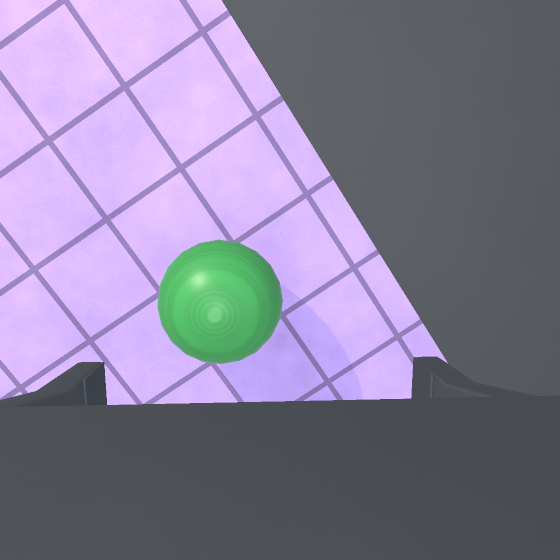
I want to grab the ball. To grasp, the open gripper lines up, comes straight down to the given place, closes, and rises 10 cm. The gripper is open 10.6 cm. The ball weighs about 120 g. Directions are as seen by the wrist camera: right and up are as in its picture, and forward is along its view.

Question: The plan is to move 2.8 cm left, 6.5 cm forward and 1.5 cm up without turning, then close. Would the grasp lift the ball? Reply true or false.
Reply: false
